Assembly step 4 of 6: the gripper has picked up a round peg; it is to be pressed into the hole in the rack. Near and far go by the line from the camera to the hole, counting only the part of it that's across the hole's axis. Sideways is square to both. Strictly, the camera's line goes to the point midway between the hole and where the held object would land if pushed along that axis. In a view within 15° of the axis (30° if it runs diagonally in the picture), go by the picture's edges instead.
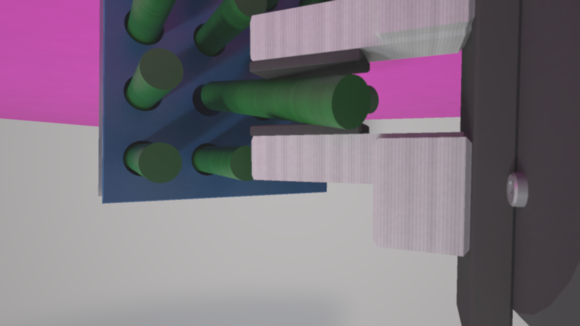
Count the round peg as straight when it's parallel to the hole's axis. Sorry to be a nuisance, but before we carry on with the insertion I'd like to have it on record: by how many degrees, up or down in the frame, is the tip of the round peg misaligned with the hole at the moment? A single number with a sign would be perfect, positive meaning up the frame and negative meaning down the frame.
+10°
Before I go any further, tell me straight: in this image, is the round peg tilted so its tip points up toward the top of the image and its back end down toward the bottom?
Yes
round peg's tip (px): (214, 95)
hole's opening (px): (209, 99)
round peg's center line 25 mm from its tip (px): (248, 97)
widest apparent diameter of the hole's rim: 34 px
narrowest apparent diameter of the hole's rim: 31 px
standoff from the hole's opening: 10.0 mm
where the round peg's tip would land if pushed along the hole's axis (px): (206, 99)
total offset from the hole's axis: 0.9 mm
